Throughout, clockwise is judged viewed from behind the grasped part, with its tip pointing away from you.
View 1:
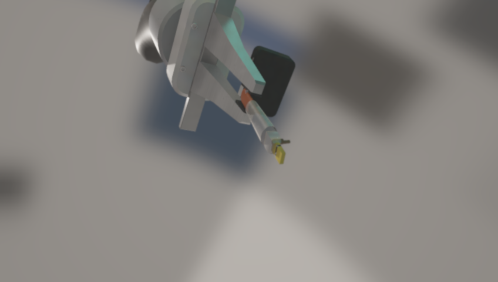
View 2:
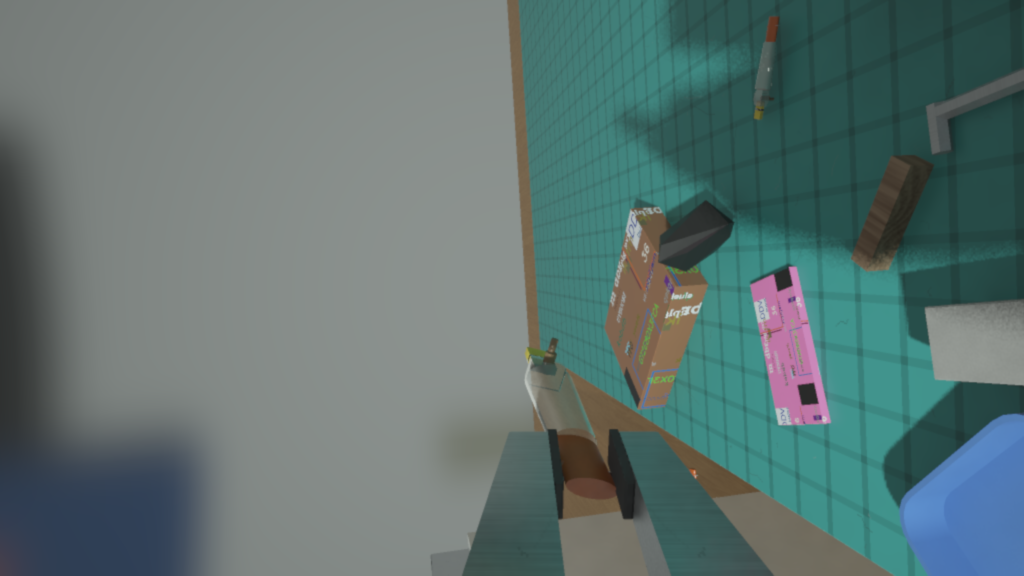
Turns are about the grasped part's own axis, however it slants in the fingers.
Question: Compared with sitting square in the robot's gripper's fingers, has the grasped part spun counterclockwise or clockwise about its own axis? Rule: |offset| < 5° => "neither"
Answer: clockwise
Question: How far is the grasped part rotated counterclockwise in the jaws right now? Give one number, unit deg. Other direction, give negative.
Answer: -16
